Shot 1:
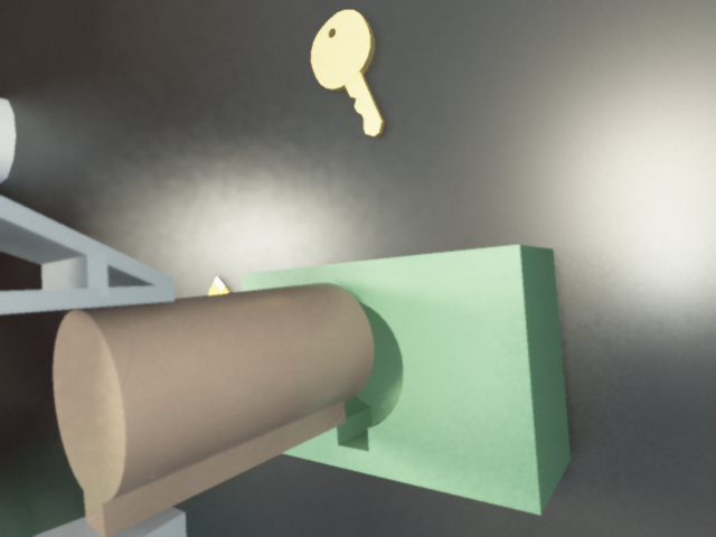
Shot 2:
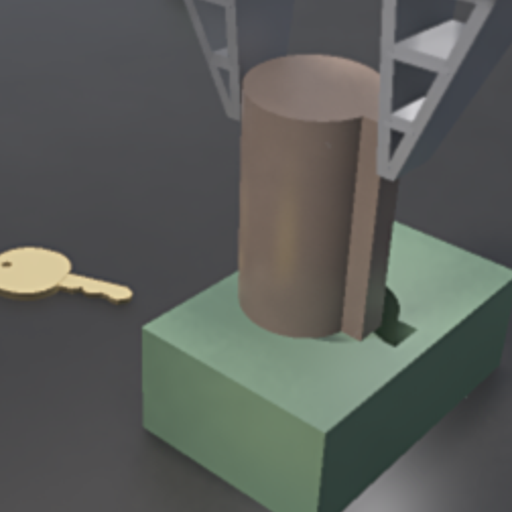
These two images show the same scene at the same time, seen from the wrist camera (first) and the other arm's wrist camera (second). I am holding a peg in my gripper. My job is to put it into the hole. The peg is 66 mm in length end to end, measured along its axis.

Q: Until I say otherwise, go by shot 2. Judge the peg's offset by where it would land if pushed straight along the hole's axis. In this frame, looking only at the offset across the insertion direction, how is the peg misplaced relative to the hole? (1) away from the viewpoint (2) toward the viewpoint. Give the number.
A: 2
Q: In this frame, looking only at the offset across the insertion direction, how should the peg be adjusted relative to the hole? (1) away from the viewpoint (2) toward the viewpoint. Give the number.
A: 1
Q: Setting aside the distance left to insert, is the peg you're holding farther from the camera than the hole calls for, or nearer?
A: Nearer
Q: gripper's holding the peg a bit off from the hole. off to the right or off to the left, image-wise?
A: to the left
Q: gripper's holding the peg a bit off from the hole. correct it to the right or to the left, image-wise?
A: to the right
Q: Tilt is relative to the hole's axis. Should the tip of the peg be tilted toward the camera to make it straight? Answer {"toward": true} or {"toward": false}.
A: {"toward": true}
